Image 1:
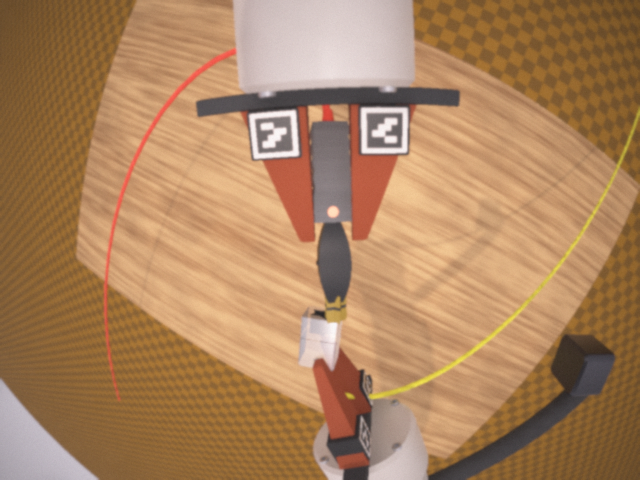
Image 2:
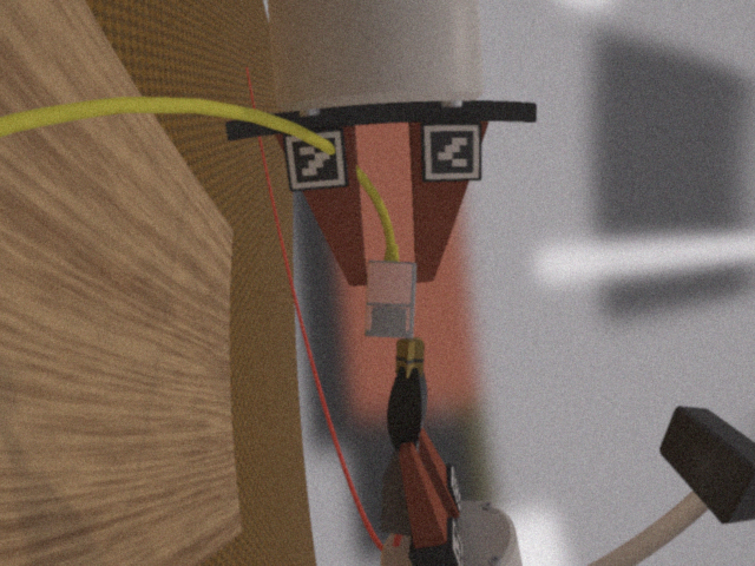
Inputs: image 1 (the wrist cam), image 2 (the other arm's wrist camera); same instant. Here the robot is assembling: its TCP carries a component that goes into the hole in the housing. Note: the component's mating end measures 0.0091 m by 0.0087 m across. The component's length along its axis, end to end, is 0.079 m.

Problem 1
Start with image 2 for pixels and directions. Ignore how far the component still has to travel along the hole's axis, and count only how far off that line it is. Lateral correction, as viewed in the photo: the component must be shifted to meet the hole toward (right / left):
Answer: Left
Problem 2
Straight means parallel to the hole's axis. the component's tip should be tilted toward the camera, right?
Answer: no
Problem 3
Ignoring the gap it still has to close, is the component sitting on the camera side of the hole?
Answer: Yes
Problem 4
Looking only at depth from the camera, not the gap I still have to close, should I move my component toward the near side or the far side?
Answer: Toward the far side.
